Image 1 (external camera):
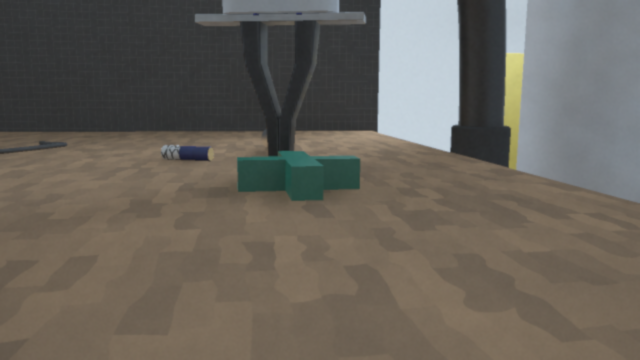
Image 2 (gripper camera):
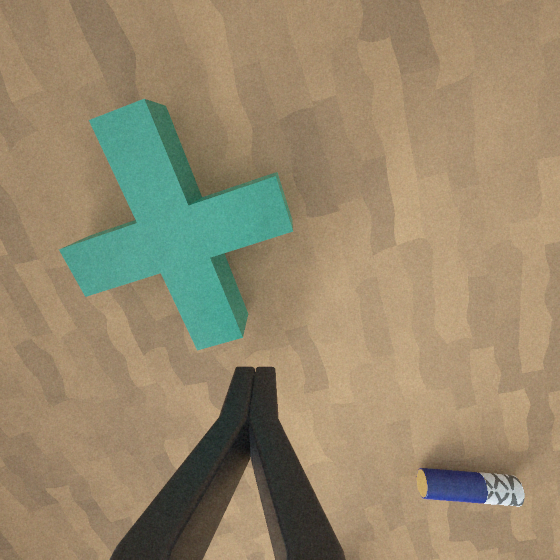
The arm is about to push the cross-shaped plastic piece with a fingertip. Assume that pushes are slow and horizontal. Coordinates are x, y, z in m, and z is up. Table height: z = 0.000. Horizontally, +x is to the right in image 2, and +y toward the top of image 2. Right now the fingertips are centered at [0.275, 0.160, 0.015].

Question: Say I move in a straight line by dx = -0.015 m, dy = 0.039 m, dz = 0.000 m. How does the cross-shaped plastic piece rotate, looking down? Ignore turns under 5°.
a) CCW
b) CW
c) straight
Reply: c

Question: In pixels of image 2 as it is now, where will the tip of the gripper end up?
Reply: [216, 308]

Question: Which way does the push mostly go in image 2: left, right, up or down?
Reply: up

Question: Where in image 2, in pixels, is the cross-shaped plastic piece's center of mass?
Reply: [182, 233]

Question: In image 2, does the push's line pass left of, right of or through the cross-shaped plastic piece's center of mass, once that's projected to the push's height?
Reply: Through it
